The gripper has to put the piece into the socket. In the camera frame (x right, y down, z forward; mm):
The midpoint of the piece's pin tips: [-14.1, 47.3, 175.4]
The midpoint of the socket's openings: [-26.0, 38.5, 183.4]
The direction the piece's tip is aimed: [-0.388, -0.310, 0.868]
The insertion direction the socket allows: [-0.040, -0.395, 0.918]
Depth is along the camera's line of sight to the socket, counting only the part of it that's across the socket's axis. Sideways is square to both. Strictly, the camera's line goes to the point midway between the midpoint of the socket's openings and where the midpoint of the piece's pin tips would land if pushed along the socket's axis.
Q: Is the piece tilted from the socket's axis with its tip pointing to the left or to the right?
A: Left
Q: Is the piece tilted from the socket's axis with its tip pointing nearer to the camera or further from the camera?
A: Further
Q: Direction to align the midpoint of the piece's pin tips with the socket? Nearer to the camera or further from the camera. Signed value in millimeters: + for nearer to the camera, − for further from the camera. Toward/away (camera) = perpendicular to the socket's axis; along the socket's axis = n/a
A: 3.4
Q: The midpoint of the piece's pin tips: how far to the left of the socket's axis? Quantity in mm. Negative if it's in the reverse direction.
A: -12.0
